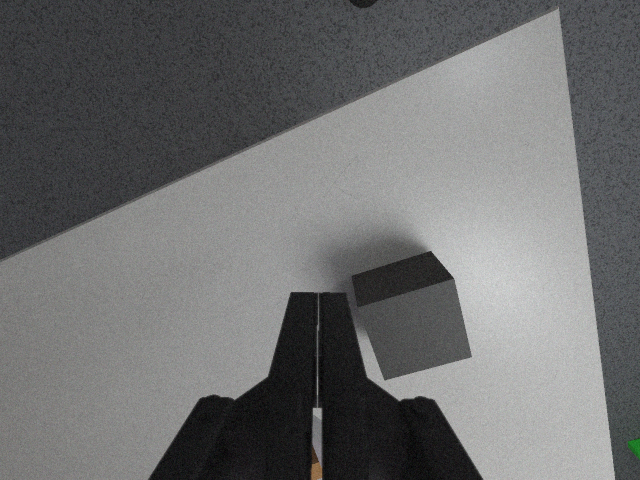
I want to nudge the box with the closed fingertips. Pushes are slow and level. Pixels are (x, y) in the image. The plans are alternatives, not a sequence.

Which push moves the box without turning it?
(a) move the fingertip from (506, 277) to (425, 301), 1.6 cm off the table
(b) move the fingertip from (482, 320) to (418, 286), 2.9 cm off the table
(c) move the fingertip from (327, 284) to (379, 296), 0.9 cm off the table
(a)
